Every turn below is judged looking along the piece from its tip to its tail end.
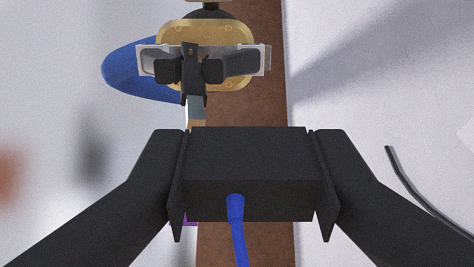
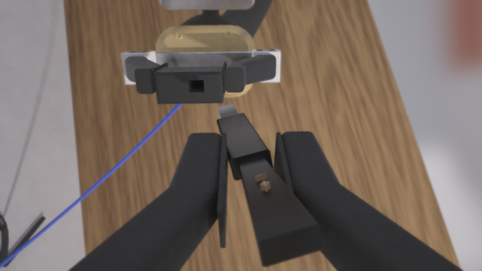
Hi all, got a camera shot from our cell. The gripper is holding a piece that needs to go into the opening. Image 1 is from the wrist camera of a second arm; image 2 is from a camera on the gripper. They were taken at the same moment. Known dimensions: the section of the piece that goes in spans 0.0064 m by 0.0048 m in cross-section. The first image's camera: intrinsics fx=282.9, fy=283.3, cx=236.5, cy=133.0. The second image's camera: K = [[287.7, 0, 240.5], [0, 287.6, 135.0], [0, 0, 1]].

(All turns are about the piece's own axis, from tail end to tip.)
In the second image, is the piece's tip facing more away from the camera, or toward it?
away

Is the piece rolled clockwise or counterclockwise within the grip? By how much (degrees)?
clockwise, 11°

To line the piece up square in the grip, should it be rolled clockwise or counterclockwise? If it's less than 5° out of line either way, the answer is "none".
counterclockwise

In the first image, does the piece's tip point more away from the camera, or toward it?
toward
